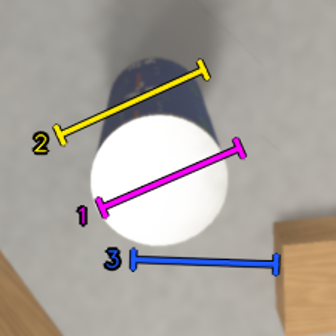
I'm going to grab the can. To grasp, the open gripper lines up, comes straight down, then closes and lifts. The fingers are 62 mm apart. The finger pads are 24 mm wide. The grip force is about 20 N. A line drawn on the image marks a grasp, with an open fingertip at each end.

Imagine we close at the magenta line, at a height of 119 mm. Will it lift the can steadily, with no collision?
Yes.
